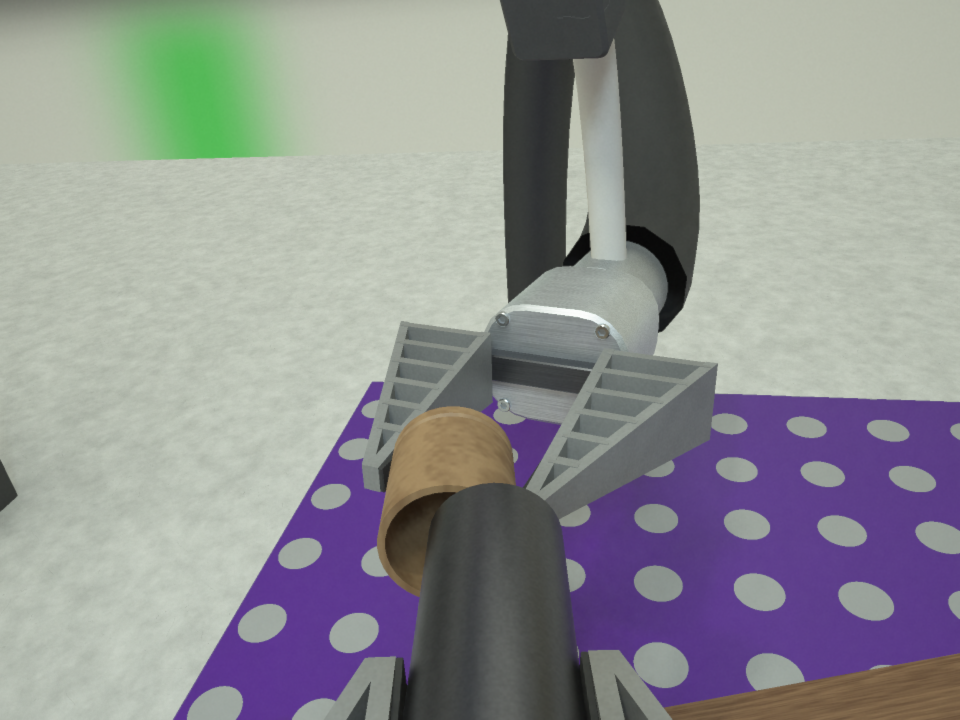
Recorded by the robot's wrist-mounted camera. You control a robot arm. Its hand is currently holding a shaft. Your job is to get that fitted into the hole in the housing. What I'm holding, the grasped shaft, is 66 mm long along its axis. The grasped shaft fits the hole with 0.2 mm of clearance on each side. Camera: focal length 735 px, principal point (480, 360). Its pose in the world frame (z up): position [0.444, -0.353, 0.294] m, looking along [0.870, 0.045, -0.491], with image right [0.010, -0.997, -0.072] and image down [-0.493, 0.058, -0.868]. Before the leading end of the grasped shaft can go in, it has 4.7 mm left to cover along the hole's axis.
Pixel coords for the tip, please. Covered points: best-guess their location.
(495, 534)
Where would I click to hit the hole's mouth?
(449, 546)
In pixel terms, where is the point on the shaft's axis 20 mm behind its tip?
(495, 602)
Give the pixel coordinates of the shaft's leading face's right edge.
(553, 535)
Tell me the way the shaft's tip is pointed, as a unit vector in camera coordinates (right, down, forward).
[0.02, -0.41, 0.91]
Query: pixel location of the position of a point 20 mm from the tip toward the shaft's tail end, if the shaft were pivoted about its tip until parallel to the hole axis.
(498, 602)
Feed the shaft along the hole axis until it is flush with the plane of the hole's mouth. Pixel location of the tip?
(494, 520)
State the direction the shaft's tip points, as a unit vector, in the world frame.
[1.00, -0.01, -0.10]
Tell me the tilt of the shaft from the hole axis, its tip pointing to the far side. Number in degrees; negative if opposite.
0
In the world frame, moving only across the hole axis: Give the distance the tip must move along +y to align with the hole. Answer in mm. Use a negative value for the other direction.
+10
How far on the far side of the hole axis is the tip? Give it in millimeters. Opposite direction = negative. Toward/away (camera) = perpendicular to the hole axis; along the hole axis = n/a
-7
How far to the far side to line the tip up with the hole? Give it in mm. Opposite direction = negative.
+7
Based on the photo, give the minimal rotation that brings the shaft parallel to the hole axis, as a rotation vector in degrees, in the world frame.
[0, 0, 2]
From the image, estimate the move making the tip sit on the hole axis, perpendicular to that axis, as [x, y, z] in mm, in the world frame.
[-0.9, 10.2, -5.9]
